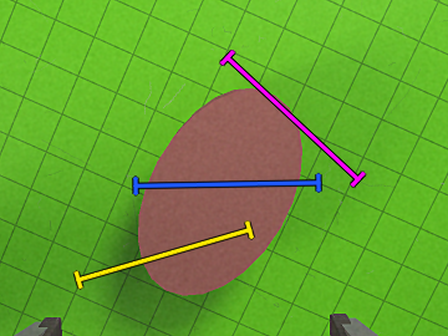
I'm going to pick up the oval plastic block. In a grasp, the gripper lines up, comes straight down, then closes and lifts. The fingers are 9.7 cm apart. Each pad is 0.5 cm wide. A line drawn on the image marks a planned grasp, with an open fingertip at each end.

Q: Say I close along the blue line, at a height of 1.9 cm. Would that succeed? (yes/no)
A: yes
